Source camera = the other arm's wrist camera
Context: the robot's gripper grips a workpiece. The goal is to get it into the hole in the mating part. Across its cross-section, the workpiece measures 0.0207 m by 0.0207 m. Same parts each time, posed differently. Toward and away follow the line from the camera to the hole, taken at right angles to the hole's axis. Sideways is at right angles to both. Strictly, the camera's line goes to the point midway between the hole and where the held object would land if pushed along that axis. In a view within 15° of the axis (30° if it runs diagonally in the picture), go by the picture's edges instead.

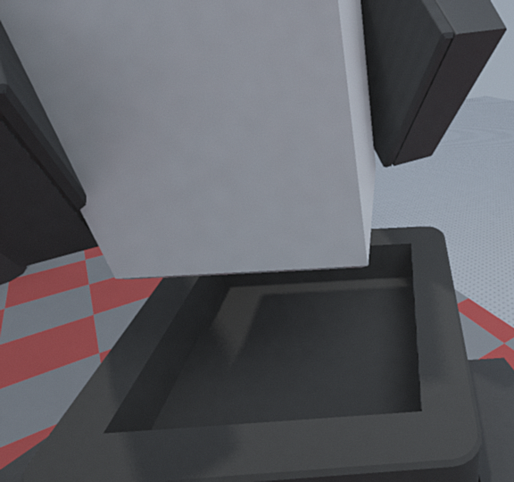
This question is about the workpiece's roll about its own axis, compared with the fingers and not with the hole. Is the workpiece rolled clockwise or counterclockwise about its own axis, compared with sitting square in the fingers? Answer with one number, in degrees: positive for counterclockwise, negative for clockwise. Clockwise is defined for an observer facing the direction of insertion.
-30
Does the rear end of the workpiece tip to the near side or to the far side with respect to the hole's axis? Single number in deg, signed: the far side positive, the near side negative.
0
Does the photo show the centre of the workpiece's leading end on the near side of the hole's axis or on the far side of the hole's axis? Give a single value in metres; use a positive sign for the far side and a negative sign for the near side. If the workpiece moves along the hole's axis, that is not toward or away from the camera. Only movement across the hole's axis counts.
0.0022
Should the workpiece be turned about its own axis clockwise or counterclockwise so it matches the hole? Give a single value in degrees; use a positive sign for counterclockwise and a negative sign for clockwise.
0
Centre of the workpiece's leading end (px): (273,216)
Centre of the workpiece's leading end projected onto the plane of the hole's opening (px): (294,303)

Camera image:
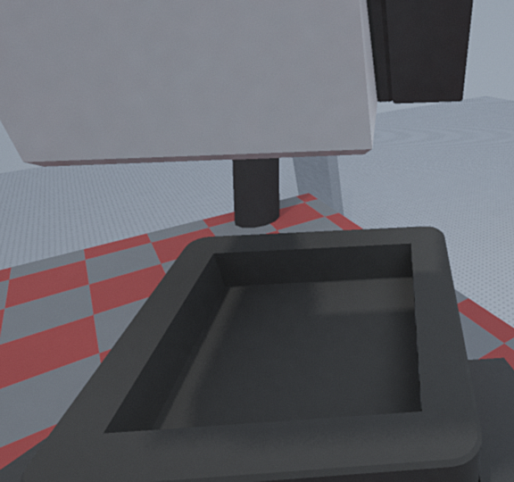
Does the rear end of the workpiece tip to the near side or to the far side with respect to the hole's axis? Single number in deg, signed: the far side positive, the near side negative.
0
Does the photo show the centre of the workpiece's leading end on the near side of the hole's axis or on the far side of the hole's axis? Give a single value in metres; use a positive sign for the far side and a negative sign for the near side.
-0.0023
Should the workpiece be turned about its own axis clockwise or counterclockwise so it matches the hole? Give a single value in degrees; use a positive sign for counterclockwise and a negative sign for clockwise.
0
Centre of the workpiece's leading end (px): (250,114)
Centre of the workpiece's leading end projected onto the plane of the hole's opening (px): (300,327)

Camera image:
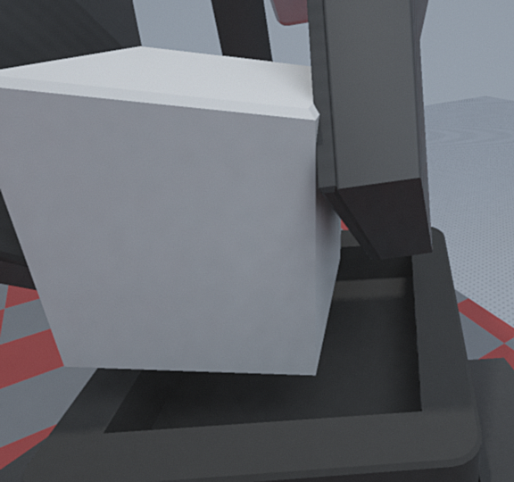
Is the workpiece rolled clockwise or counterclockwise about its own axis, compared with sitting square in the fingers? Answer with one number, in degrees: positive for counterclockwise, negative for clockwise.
1
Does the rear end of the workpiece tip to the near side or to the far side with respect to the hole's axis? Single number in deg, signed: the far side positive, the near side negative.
1
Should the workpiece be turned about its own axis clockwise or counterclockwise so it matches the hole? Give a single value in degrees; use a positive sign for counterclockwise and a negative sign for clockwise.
0
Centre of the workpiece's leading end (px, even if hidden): (232,304)
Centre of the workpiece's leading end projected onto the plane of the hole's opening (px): (239,324)

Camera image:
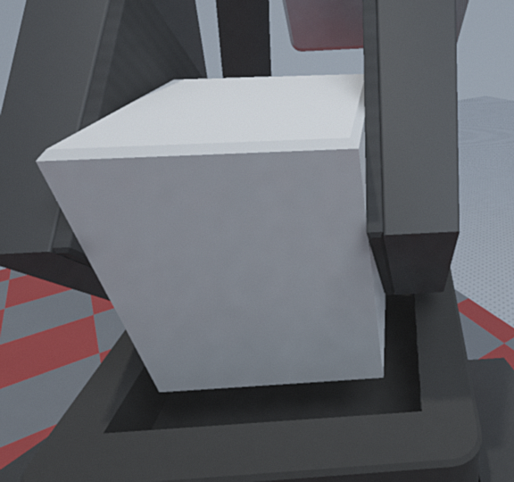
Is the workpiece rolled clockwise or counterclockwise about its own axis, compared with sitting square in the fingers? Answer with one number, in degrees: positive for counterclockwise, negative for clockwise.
0
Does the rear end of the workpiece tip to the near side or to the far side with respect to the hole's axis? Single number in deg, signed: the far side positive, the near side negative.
0
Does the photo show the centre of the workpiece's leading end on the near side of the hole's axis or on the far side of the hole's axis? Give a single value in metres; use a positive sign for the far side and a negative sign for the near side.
0.0000
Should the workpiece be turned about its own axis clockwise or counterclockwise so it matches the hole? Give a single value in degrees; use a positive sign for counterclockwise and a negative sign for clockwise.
0
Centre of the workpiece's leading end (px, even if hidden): (294,314)
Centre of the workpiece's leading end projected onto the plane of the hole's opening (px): (294,315)

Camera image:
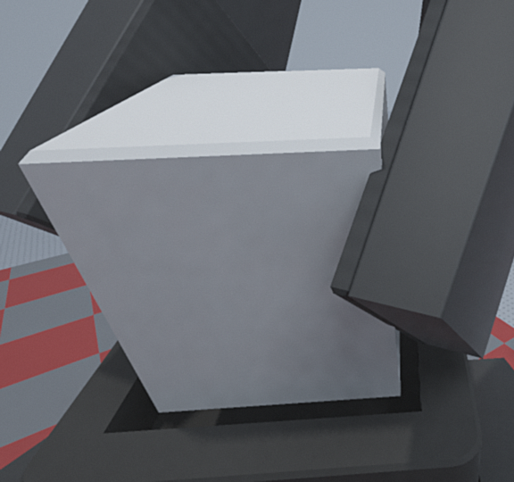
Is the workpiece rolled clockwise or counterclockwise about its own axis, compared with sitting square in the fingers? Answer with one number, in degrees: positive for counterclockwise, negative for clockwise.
24
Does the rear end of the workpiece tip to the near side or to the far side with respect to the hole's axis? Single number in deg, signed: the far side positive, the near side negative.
0
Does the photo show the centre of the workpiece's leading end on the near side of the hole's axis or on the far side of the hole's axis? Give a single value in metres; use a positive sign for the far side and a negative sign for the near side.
-0.0034
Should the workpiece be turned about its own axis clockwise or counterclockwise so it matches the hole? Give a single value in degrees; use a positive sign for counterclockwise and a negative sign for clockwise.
0
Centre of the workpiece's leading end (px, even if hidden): (302,324)
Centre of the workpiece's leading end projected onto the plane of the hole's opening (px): (304,333)

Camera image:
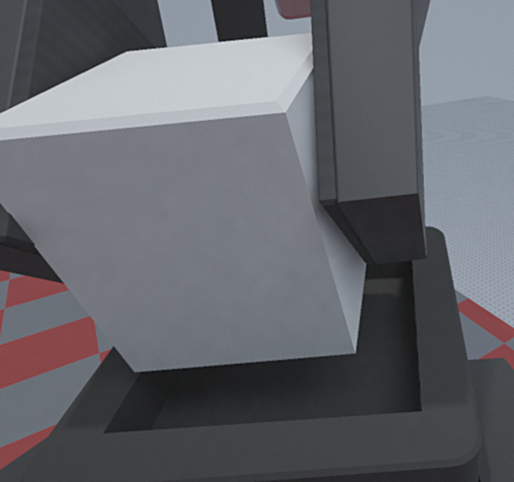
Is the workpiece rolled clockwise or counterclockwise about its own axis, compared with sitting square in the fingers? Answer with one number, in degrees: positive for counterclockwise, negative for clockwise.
-2
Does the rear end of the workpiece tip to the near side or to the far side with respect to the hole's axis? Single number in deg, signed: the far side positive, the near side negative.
-2
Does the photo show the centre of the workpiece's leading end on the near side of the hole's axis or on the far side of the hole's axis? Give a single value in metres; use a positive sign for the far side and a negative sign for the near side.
0.0015
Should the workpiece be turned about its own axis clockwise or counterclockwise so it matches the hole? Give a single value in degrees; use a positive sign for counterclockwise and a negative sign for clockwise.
2
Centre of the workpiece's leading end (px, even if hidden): (273,290)
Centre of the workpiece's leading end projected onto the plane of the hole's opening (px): (279,311)

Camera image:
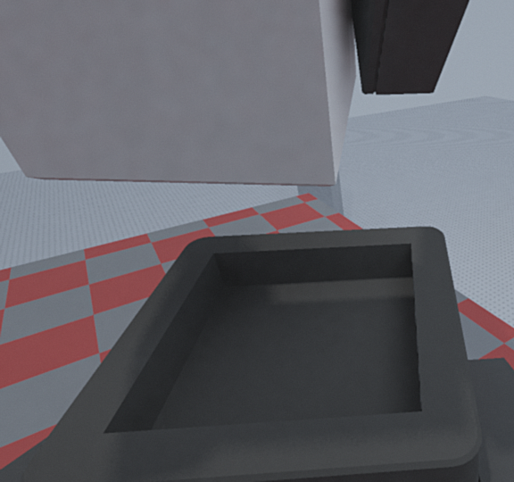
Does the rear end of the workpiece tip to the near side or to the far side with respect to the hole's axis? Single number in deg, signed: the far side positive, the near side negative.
-10
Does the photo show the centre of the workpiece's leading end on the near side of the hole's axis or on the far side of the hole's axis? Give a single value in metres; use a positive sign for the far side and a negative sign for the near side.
0.0014
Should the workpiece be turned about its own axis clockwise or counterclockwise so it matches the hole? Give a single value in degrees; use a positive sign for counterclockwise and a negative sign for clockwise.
1
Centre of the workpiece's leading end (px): (229,121)
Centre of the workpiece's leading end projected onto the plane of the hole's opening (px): (280,311)

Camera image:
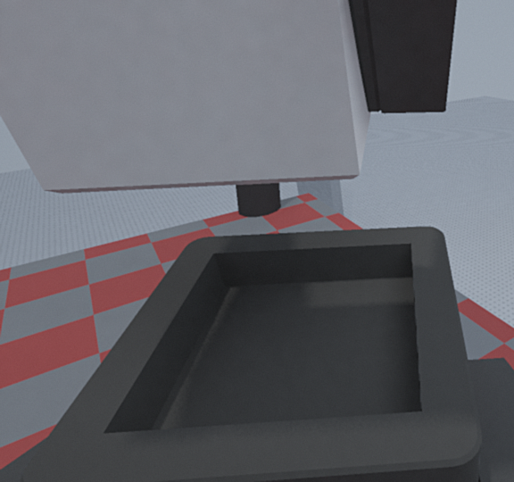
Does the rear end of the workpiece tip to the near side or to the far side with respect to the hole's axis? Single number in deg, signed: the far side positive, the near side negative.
0
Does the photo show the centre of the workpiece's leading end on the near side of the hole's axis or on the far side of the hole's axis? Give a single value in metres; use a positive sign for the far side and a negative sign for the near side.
-0.0007
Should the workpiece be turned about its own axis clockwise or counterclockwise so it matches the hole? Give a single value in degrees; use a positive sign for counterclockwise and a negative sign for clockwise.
1
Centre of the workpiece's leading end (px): (250,135)
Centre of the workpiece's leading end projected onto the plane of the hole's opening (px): (294,319)
